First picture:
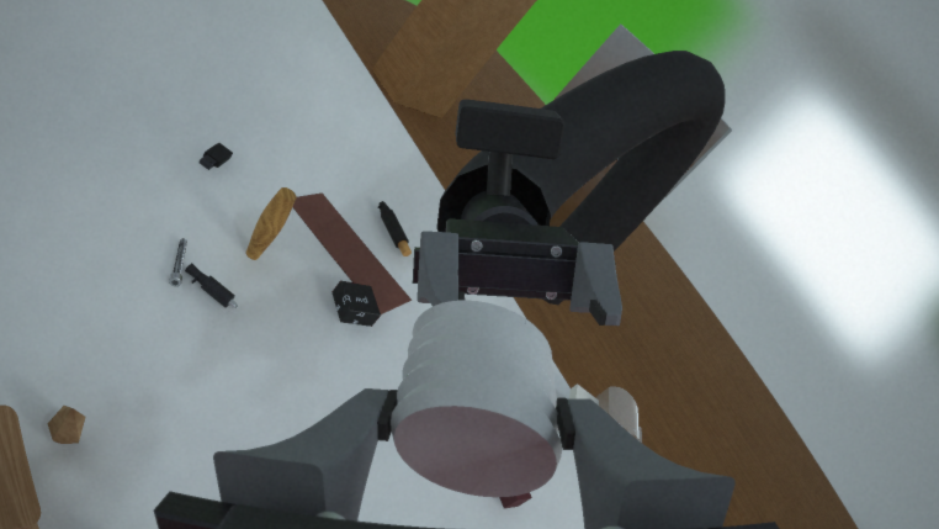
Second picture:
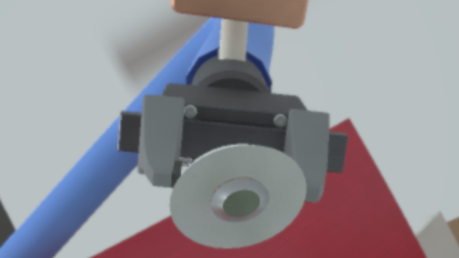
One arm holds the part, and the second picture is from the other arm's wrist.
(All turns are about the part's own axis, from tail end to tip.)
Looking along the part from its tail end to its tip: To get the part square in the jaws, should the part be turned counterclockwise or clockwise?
Counterclockwise

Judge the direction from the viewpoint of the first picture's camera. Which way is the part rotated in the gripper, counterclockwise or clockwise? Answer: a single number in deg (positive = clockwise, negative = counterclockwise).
20

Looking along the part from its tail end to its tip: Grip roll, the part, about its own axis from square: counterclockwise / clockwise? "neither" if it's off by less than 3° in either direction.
Clockwise
